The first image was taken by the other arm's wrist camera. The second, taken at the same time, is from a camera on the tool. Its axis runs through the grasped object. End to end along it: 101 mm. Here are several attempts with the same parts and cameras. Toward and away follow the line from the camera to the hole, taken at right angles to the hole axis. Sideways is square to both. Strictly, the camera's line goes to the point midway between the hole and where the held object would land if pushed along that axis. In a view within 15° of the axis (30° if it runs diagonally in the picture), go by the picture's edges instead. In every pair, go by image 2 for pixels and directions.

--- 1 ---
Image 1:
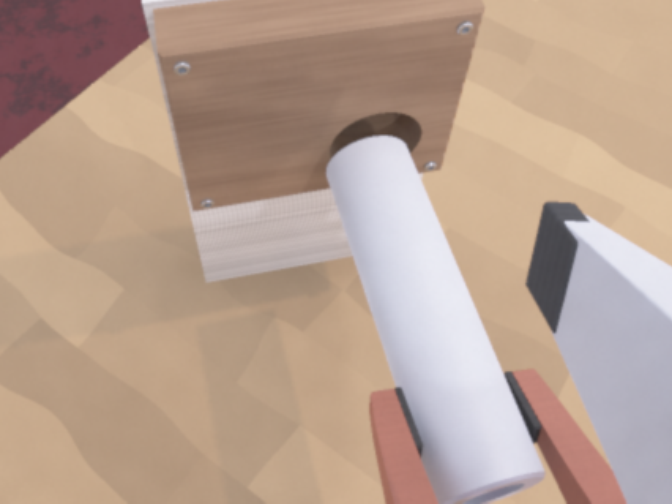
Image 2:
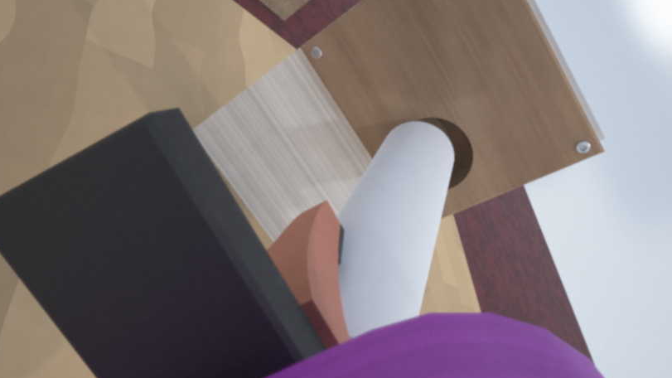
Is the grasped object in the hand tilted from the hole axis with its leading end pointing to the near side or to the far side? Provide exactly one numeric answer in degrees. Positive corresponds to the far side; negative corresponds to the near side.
-2.3
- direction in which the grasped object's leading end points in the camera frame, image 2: [0.28, -0.45, 0.85]
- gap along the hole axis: 4.6 mm

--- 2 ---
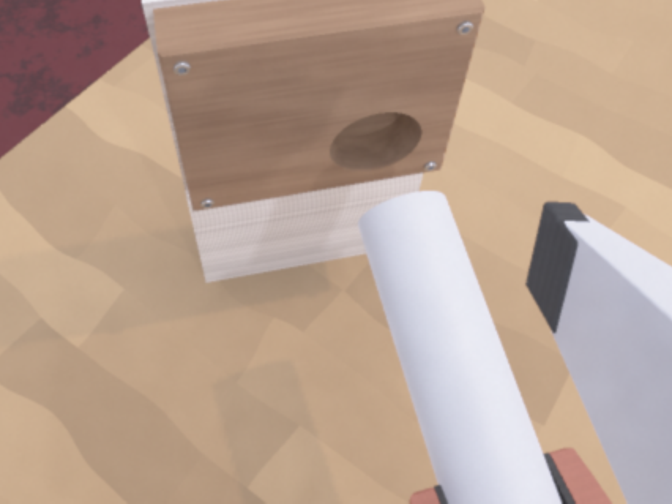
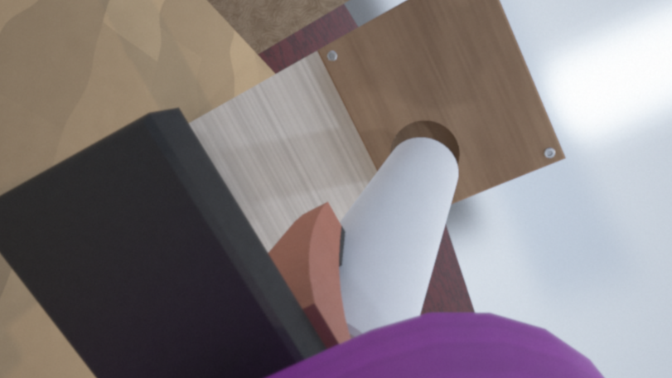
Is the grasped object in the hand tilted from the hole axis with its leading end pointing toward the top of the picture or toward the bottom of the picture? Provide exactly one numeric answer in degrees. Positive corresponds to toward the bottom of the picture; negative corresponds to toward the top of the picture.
-7.3
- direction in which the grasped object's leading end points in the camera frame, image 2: [0.31, -0.37, 0.88]
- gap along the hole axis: 26.9 mm

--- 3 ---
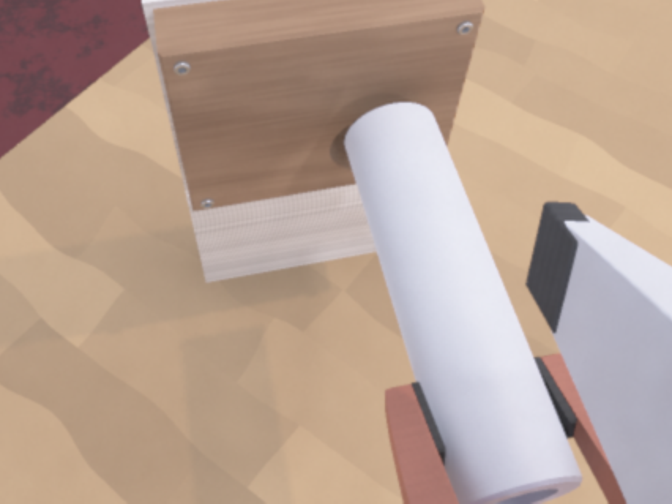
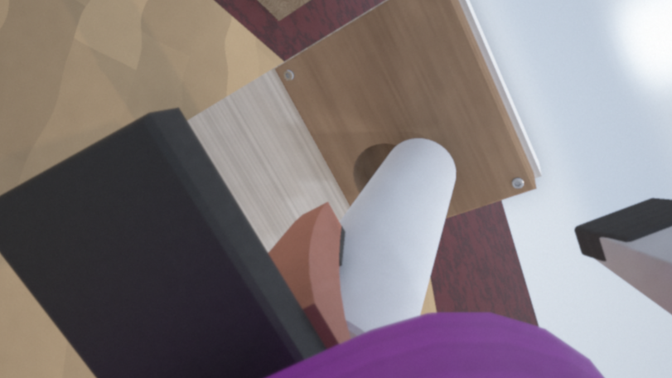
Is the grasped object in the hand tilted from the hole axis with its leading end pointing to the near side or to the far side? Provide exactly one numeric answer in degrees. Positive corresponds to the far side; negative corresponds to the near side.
0.0
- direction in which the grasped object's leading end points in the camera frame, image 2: [0.30, -0.37, 0.88]
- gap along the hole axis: 9.9 mm

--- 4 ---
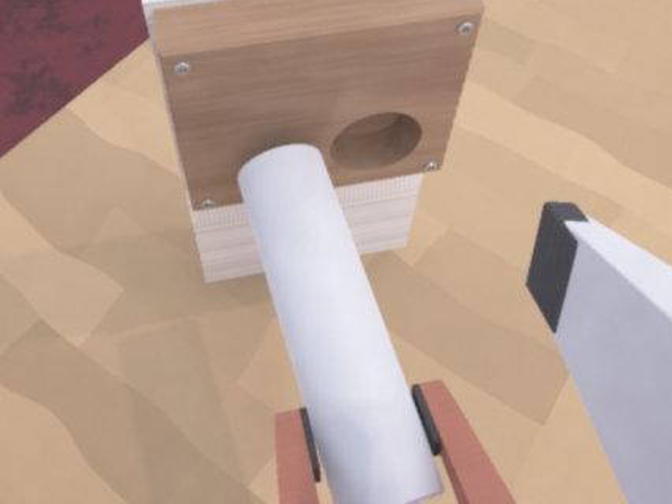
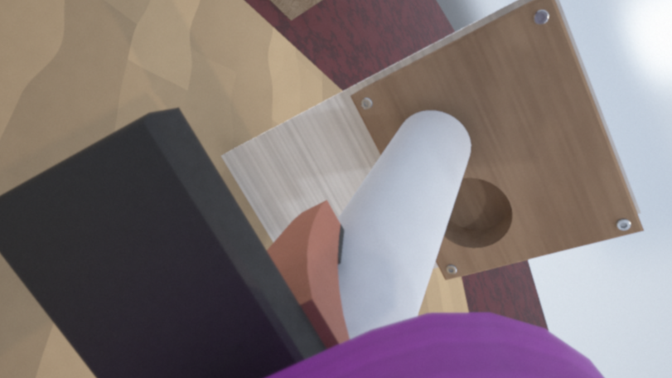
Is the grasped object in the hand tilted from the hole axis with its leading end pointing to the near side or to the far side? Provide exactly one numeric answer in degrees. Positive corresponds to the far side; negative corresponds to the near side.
-9.1
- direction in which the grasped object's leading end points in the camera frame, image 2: [0.36, -0.50, 0.79]
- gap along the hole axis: 3.3 mm

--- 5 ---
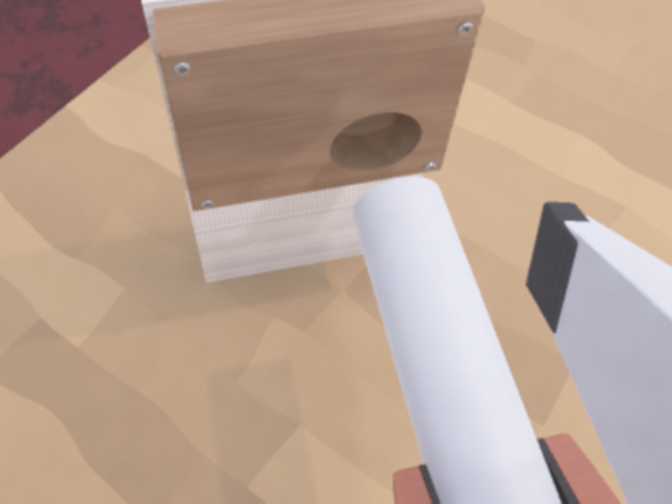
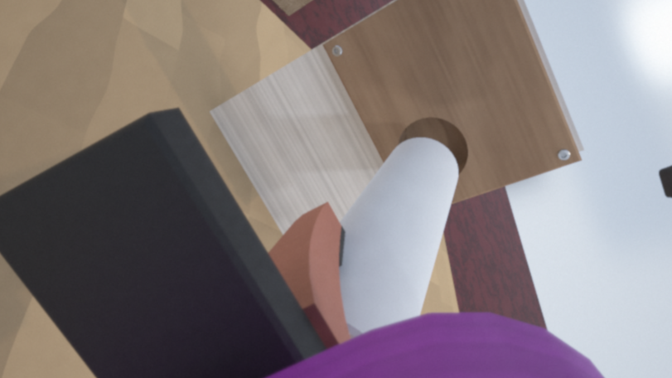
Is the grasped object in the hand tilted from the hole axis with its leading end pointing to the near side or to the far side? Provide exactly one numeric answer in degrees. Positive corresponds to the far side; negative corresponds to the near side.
0.0
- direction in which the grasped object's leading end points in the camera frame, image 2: [0.31, -0.37, 0.88]
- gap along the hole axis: 23.8 mm
